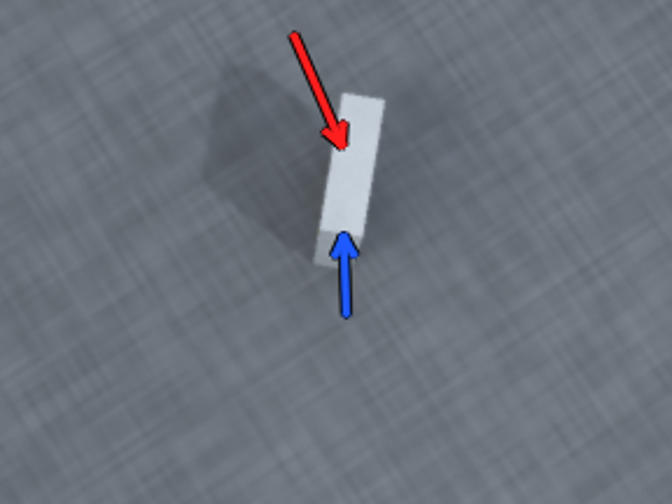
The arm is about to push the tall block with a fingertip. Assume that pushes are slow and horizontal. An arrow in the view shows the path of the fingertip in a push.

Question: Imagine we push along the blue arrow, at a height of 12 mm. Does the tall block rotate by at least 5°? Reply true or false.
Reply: false
